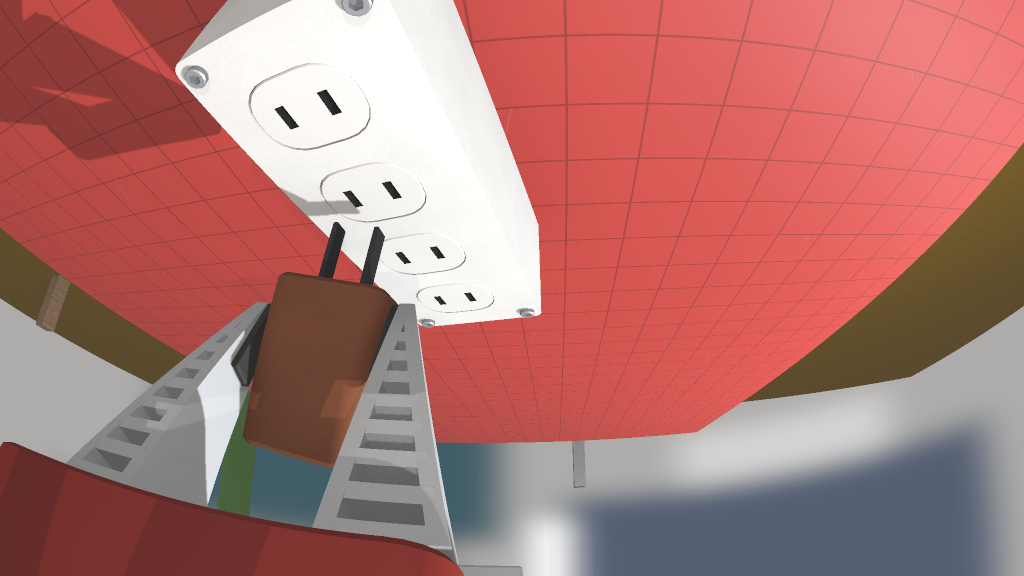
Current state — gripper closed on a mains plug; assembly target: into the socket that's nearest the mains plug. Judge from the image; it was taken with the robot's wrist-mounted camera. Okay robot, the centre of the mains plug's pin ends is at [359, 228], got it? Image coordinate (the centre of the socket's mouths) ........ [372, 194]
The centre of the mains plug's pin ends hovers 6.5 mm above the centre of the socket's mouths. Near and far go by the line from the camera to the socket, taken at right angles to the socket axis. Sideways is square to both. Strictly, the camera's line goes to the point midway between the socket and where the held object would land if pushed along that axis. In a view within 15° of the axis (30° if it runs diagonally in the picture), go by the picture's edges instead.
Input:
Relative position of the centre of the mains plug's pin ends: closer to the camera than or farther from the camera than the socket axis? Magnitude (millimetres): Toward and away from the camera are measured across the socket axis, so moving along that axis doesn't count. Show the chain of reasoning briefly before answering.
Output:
Tip at [359, 228], socket at [372, 194]
Gap along the axis ≈ 6.5 mm
Pushed straight in, it lands at [363, 210]
Its miss has a component of 16.7 px farther from the camera
Scale that way ≈ 2.07 px/mm
Offset = 16.7 / 2.07 = 8.1 mm
Final answer: 8.1 mm farther
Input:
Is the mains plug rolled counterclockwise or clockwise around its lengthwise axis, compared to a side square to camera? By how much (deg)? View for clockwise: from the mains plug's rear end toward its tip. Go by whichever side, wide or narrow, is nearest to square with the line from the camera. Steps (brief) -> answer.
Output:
Across its tip, its midline runs from [337, 225] to [382, 231]
Square to the camera, that would run from [336, 221] to [383, 234]
So it's rolled about 24° counterclockwise
Final answer: 24 degrees counterclockwise
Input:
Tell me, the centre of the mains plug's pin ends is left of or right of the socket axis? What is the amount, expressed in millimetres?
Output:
1.5 mm left
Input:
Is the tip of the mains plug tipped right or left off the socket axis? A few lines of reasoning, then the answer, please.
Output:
Tip at [359, 228]
50 mm back along its center line: [318, 402]
If it were straight, that would be at [331, 401]
The difference has a component of 14.0 px left
At about 3.88 px/mm, that's 14.0 / 3.88 = 3.6 mm
Its rear end leans asin(3.6 / 50) = 4° that way, so its tip points right
Final answer: Right
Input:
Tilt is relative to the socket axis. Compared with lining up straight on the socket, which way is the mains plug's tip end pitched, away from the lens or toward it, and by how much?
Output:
Toward the lens, 13°
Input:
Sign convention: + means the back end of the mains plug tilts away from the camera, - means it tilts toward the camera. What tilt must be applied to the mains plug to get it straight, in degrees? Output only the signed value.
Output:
-13
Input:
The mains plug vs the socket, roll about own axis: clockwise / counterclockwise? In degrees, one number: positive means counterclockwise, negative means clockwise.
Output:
-14
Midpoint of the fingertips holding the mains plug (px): [333, 314]
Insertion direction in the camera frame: [0.00, -0.89, 0.46]
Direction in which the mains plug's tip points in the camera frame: [0.15, -0.95, 0.29]
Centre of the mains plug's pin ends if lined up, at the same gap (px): [368, 213]
